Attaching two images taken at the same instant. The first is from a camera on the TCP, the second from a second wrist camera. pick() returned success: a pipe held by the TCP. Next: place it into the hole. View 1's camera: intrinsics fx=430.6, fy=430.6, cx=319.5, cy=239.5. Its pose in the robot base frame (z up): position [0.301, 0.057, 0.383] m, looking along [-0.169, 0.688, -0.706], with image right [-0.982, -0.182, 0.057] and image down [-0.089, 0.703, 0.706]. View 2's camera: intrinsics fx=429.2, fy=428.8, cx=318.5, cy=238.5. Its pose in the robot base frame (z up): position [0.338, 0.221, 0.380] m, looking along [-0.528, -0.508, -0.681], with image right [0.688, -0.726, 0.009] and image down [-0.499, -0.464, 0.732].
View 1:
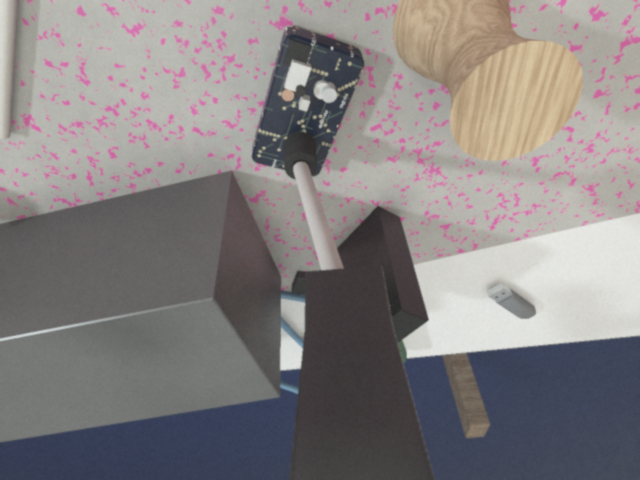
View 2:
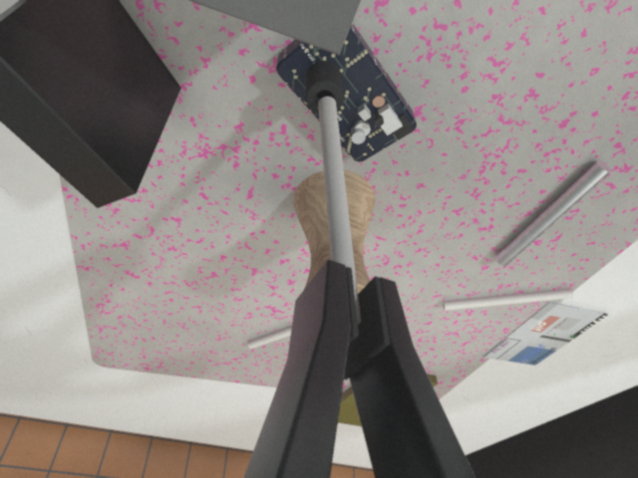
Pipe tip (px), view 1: (300,168)
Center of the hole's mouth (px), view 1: (300,167)
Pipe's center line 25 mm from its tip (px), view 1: (310,199)
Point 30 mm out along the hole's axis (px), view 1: (303,214)
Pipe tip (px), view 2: (327,103)
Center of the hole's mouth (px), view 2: (324,99)
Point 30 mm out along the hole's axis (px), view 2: (326,146)
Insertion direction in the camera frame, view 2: [-0.01, -0.73, 0.68]
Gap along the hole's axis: 2.3 mm
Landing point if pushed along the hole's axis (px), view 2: (326,100)
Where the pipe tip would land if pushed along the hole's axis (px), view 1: (300,165)
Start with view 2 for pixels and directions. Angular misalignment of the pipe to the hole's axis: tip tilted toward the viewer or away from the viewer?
Toward
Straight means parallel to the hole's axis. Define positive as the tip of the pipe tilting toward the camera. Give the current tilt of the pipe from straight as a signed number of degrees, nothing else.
10.4
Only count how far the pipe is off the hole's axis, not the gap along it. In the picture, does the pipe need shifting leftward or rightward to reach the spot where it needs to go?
It needs shifting leftward.
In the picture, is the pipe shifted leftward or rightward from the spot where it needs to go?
It's shifted rightward.
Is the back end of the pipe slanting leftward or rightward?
It slants rightward.
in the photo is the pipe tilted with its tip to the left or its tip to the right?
left
